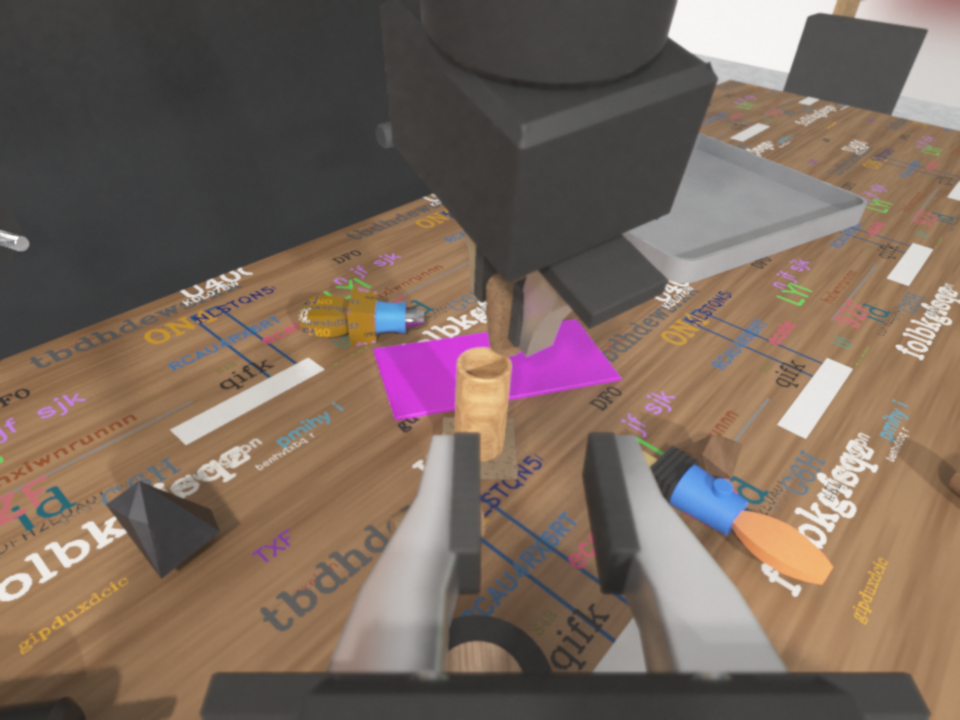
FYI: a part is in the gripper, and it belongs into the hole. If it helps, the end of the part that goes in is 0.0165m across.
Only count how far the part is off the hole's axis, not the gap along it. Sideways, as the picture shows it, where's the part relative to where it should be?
Too far right
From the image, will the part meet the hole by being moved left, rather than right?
Yes
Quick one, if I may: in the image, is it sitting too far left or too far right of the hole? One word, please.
right
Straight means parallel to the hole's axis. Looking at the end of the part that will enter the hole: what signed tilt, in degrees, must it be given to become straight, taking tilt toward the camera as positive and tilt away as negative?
16.9°
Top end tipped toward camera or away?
toward
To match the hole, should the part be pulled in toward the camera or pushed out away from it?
Pulled in
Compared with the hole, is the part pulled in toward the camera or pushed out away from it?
Pushed out
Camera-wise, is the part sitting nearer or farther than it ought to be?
farther
